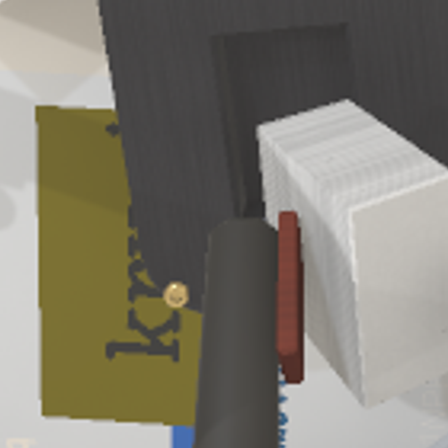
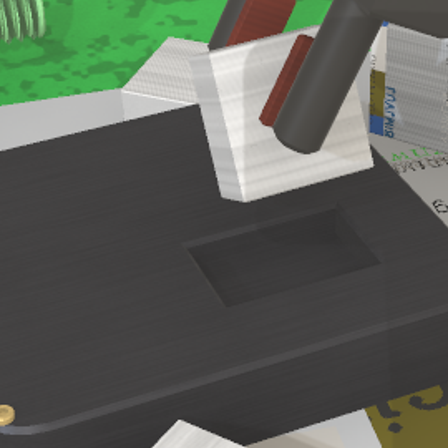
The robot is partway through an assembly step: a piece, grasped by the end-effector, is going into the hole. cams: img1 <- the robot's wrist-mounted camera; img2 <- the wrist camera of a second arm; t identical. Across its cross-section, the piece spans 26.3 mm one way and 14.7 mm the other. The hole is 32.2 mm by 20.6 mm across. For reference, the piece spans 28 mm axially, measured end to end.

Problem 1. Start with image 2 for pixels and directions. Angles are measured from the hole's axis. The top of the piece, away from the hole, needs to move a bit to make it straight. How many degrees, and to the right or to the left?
12° to the right

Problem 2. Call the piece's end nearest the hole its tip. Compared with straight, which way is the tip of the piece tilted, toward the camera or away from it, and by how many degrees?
Toward the camera, 26°

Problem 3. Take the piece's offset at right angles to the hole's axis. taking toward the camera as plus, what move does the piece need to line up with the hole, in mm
+4.6 mm

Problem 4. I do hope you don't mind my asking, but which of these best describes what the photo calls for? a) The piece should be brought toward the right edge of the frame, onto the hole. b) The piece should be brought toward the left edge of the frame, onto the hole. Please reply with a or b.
b
